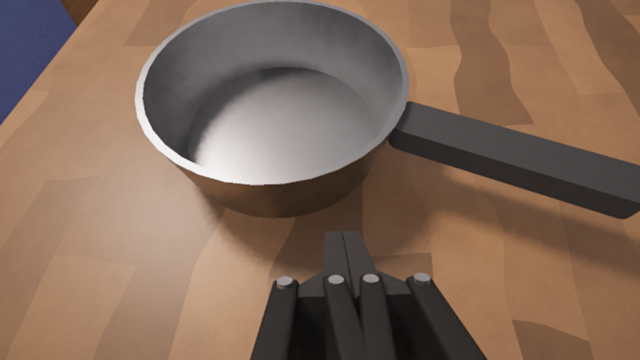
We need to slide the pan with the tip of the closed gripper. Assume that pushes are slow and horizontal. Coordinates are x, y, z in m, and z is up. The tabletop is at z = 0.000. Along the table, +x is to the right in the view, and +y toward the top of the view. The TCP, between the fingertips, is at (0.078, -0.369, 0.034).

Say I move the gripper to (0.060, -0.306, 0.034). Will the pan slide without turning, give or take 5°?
Yes

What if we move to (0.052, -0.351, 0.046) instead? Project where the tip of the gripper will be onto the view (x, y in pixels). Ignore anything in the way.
(279, 205)
